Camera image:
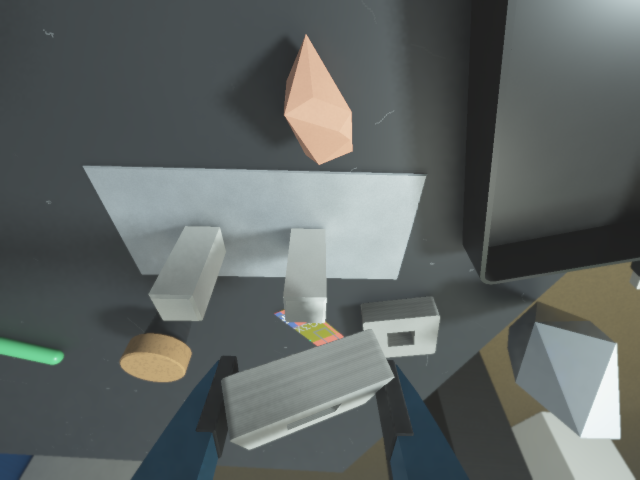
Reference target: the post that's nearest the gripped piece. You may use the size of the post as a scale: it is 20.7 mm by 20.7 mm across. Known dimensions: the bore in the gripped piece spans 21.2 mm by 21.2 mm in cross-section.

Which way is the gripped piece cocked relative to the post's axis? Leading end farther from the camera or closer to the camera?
Closer

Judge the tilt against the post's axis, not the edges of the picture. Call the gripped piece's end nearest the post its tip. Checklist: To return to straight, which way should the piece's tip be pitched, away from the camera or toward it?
The tip should be pitched 12° away from the camera.

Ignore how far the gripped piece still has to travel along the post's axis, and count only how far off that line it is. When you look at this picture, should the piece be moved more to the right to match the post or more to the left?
right

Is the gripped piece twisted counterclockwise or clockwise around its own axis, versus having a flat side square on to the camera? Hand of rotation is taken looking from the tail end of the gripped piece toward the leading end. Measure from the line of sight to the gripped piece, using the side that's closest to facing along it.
Clockwise

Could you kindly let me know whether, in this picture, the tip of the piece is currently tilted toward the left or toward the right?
The tip is tilted toward the left.
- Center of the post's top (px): (304, 312)
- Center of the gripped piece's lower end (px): (300, 371)
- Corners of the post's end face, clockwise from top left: (285, 301), (323, 301), (322, 323), (287, 322)
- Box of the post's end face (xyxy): [285, 301, 323, 323]
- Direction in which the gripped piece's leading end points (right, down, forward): [-0.33, -0.77, 0.55]
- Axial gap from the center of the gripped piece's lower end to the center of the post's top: 29.8 mm
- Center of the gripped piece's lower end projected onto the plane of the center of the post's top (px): (303, 312)
